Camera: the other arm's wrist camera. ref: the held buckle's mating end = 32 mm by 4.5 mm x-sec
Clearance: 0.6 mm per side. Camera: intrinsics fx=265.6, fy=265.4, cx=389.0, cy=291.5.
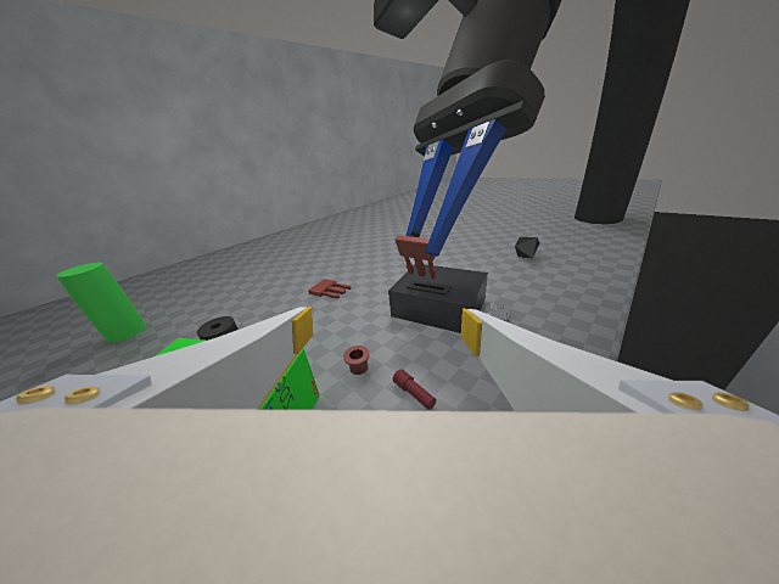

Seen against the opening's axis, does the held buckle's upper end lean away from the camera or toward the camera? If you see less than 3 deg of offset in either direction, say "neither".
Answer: Toward
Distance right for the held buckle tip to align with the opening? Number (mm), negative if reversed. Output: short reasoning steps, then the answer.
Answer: Lower end at (422, 275), opening at (428, 286)
Gap along the axis ≈ 12.3 mm
Pushed straight in, it lands at (422, 285)
Its miss has a component of 5.6 px left
Scale that way ≈ 0.95 px/mm
Offset = 5.6 / 0.95 = 5.9 mm
Answer: 5.9
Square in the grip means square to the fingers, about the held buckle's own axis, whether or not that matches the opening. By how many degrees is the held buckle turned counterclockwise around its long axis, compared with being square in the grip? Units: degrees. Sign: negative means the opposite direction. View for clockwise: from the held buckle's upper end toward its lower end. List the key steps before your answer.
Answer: Across its lower end, its midline runs from (410, 272) to (435, 277)
Square in the fingers, that would run from (413, 269) to (432, 281)
So it's rolled about 22° counterclockwise
Answer: 22
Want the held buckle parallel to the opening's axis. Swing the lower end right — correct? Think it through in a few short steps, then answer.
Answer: Lower end at (422, 275)
30 mm back along its center line: (416, 254)
If it were straight, that would be at (421, 247)
The difference has a component of 4.9 px left
At about 1.04 px/mm, that's 4.9 / 1.04 = 4.7 mm
Its upper end leans asin(4.7 / 30) = 9° that way, so its lower end points right
Answer: No
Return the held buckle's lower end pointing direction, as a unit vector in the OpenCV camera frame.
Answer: [0.28, 0.61, 0.74]
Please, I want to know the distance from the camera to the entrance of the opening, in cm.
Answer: 28.2 cm
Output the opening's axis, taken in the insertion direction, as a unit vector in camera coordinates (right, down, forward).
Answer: [0.09, 0.86, 0.50]
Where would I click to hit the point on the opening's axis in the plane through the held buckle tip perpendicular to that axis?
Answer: (428, 276)
